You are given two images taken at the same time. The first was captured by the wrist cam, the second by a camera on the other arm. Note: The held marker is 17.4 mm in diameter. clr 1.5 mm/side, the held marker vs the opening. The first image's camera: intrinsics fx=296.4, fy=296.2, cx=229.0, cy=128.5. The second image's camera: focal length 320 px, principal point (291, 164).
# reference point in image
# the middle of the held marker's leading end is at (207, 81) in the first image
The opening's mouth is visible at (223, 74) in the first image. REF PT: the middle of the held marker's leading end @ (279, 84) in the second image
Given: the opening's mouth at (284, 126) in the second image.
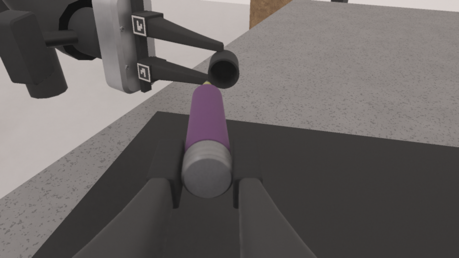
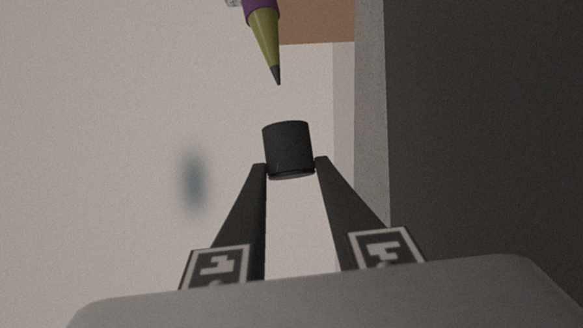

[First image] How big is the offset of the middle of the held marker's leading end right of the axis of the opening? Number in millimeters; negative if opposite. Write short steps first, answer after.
Leading end at (207, 81), opening at (223, 74)
Gap along the axis ≈ 17.7 mm
Pushed straight in, it lands at (208, 73)
Its miss has a component of 14.8 px left
Scale that way ≈ 1.35 px/mm
Offset = 14.8 / 1.35 = 11.0 mm
Final answer: -11.0
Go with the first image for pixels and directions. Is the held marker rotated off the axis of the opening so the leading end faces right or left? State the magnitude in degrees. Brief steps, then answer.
Leading end at (207, 81)
50 mm back along its center line: (207, 106)
If it were straight, that would be at (201, 114)
The difference has a component of 5.4 px right
At about 1.87 px/mm, that's 5.4 / 1.87 = 2.9 mm
Its rear end leans asin(2.9 / 50) = 3° that way, so its leading end points left
Final answer: 3° left
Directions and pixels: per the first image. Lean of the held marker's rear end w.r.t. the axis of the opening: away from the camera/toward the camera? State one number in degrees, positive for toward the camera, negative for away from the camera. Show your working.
Leading end at (207, 81)
50 mm back along its center line: (207, 106)
If it were straight, that would be at (201, 114)
The difference has a component of 7.8 px toward the camera
At about 1.67 px/mm, that's 7.8 / 1.67 = 4.7 mm
Its rear end leans asin(4.7 / 50) = 5° that way, so its leading end points away from the camera
Final answer: 5
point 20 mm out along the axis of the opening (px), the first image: (223, 83)
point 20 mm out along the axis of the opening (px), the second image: (279, 88)
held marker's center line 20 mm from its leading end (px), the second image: (269, 47)
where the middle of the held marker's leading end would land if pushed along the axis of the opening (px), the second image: (284, 121)
